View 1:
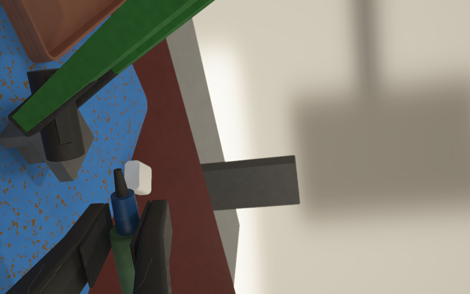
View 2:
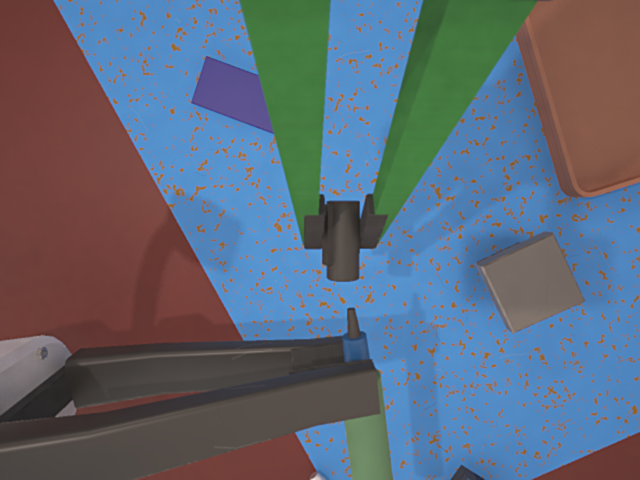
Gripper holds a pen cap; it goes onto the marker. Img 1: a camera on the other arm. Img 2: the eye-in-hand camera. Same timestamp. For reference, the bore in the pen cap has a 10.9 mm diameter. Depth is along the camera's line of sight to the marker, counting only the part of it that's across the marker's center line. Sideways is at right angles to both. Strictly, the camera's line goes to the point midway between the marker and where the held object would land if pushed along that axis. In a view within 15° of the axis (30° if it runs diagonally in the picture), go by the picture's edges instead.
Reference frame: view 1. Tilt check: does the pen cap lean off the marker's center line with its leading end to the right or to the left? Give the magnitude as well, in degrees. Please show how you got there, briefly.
Leading end at (66,156)
30 mm back along its center line: (48,73)
If it were straight, that would be at (45,74)
The difference has a component of 3.2 px to the right
At about 3.22 px/mm, that's 3.2 / 3.22 = 1.0 mm
Its tail end leans asin(1.0 / 30) = 2° that way, so its leading end points to the left
Final answer: 2° left

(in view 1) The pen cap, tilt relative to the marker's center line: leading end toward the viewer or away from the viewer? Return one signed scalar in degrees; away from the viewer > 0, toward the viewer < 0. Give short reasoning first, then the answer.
Leading end at (66,156)
30 mm back along its center line: (48,73)
If it were straight, that would be at (45,74)
The difference has a component of 2.0 px away from the viewer
At about 0.54 px/mm, that's 2.0 / 0.54 = 3.7 mm
Its tail end leans asin(3.7 / 30) = 7° that way, so its leading end points toward the viewer
Final answer: -7
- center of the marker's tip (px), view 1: (117,170)
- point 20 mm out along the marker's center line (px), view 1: (107,119)
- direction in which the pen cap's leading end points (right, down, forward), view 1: [0.08, 0.96, 0.27]
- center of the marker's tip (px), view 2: (350,308)
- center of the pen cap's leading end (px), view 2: (343,278)
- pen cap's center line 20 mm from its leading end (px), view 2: (343,229)
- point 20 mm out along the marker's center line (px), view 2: (344,255)
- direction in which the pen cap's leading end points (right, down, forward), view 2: [0.00, 0.99, 0.14]
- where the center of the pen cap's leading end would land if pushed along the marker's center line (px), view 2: (345,294)
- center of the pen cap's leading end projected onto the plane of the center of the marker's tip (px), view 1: (70,173)
